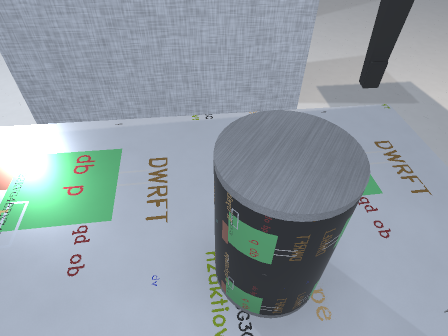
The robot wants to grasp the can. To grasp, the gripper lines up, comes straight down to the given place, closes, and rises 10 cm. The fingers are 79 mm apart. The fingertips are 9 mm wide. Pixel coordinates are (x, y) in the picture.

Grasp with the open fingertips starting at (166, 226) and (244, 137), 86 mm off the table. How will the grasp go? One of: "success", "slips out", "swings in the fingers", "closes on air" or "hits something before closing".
slips out
